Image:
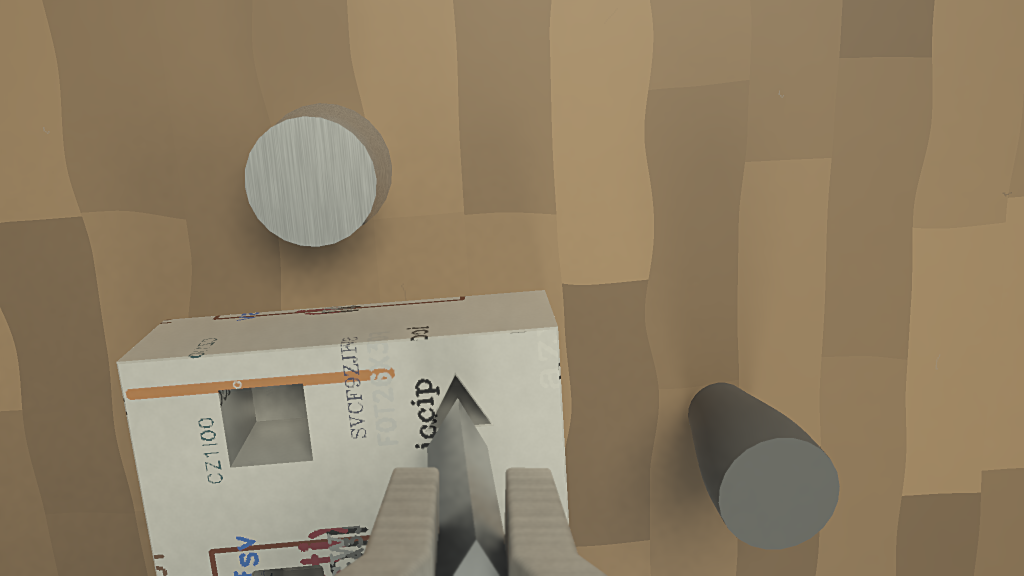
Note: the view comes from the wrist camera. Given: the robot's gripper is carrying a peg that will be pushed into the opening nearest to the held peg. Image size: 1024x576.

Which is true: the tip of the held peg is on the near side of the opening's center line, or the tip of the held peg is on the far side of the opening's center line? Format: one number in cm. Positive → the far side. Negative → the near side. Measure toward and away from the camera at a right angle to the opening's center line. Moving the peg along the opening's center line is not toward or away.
+0.20
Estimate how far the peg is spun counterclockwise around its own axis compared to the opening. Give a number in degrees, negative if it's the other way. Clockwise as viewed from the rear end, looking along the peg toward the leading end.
-5
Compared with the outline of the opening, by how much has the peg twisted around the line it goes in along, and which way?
Clockwise, 5°.
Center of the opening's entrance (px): (458, 409)
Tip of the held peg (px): (457, 430)
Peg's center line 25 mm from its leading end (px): (463, 479)
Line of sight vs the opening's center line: 22 degrees
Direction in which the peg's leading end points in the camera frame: [-0.11, -0.24, 0.96]
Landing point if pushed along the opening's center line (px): (457, 417)
